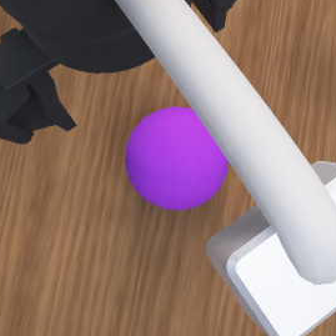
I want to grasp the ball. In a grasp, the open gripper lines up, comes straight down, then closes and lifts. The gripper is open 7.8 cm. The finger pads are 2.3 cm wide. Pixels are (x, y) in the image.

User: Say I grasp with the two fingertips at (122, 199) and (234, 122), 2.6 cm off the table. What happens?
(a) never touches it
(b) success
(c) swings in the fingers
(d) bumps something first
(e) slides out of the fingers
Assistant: b
